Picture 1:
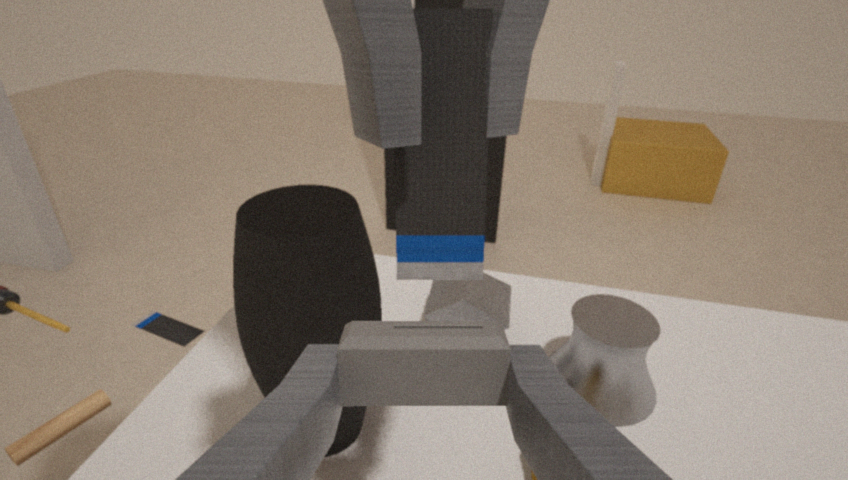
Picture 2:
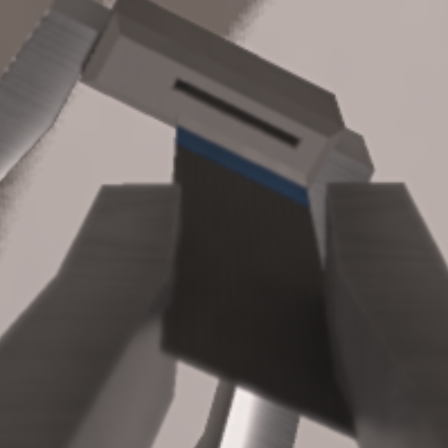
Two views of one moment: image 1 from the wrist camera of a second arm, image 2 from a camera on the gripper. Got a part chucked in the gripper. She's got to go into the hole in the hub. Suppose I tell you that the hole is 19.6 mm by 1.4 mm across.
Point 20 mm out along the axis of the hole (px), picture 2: (241, 172)
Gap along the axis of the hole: 11.3 mm
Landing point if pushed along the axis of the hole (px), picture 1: (439, 326)
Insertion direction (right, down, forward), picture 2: [-0.05, -0.23, 0.97]
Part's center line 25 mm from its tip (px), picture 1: (440, 164)
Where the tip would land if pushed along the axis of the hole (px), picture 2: (238, 114)
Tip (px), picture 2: (241, 145)
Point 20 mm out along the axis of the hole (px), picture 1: (439, 241)
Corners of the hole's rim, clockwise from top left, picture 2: (177, 78), (300, 139), (295, 147), (173, 87)
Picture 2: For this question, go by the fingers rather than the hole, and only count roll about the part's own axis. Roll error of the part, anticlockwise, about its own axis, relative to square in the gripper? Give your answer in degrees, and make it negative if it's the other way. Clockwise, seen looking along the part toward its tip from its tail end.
-29
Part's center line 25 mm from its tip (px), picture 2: (248, 235)
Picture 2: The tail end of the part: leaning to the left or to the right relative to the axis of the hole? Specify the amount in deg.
0 deg
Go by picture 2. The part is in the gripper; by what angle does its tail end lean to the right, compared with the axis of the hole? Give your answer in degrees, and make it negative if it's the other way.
0
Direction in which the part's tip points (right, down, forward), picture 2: [-0.05, -0.23, 0.97]
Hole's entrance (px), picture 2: (237, 113)
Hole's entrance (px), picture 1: (438, 326)
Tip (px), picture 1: (439, 279)
